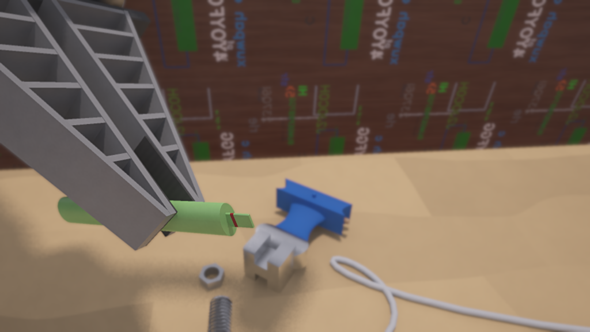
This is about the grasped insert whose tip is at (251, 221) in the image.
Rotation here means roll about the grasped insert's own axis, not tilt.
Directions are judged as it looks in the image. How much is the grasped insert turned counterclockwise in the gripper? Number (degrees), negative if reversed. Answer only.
+24

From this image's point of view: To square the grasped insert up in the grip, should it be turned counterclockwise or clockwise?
clockwise

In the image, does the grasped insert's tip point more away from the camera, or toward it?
toward

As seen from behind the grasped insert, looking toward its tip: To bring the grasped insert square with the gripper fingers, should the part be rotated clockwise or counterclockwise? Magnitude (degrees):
counterclockwise, 24°
